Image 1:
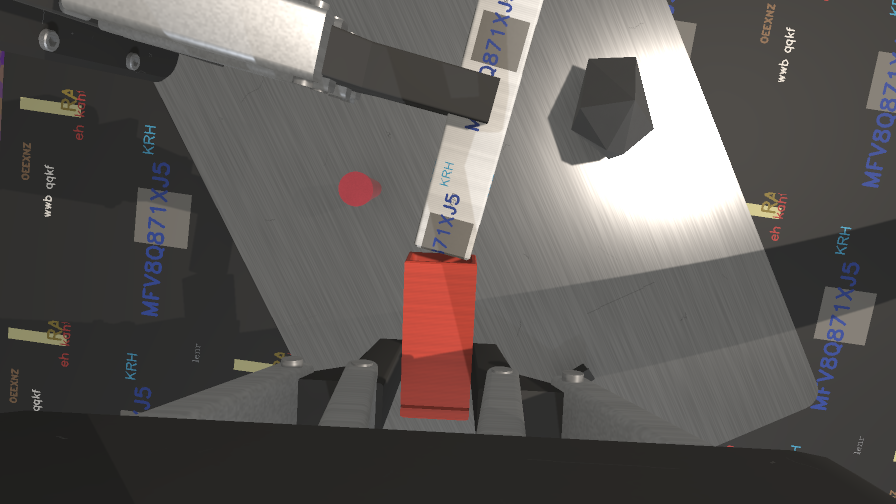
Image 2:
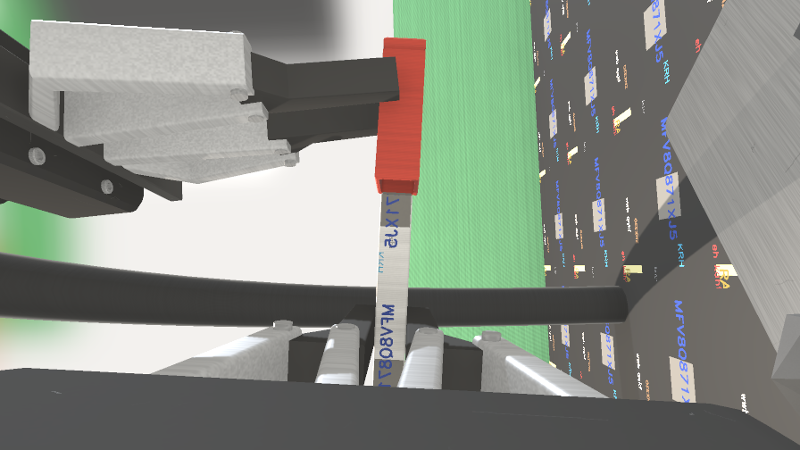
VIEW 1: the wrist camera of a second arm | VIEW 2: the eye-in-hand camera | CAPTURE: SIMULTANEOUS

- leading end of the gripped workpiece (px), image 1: (442, 250)
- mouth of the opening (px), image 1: (441, 257)
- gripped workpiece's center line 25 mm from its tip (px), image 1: (465, 164)
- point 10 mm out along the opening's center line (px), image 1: (443, 222)
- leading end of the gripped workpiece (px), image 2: (397, 193)
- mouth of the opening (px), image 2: (397, 187)
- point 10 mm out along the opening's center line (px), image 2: (395, 218)
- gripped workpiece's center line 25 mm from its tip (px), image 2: (393, 271)
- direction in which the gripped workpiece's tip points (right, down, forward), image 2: [0.05, -1.00, -0.04]
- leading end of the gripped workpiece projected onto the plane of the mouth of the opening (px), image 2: (397, 187)
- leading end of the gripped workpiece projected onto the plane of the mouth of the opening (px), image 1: (441, 257)
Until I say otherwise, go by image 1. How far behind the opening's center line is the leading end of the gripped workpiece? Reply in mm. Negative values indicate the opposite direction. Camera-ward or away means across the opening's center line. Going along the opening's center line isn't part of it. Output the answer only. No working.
0.1
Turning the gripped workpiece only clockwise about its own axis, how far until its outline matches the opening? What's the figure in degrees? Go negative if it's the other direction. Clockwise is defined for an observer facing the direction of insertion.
0.0
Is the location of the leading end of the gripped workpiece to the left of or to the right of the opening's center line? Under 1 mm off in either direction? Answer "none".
none
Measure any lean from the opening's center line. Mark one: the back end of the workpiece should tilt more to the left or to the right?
left
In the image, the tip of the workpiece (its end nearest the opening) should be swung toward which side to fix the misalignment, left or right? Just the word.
right
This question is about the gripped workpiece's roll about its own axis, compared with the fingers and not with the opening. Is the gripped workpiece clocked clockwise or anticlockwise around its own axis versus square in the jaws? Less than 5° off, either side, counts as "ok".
ok
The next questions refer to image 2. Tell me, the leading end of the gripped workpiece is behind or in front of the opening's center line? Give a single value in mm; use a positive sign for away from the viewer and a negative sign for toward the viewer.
0.0
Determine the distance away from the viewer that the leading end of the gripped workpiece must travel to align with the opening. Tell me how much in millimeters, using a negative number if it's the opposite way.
0.0
